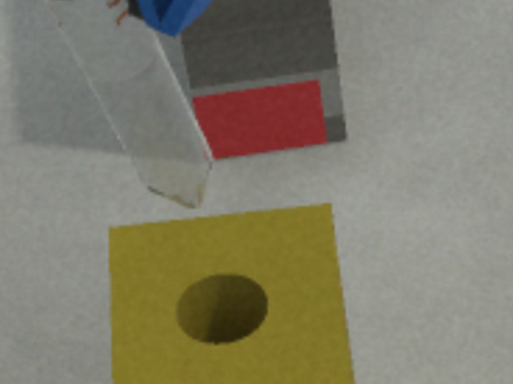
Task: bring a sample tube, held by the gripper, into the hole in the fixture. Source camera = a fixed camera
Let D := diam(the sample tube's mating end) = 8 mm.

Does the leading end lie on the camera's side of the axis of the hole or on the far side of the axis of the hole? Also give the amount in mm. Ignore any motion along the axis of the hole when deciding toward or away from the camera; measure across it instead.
0 mm
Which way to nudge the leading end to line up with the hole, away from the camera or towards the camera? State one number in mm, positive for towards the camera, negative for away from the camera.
0
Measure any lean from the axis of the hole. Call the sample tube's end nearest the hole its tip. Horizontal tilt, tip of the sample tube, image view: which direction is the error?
Right
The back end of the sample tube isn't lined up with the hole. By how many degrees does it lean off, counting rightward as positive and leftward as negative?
-9°
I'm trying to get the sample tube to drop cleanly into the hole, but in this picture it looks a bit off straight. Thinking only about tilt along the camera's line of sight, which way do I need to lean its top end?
Away from the camera
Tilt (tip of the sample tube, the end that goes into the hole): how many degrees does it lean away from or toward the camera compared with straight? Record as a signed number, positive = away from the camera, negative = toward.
5°
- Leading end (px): [194, 201]
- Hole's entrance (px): [222, 308]
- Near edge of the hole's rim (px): [229, 343]
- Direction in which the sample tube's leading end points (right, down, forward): [0.04, 0.54, 0.84]
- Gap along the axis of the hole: 19 mm
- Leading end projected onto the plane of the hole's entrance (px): [215, 306]
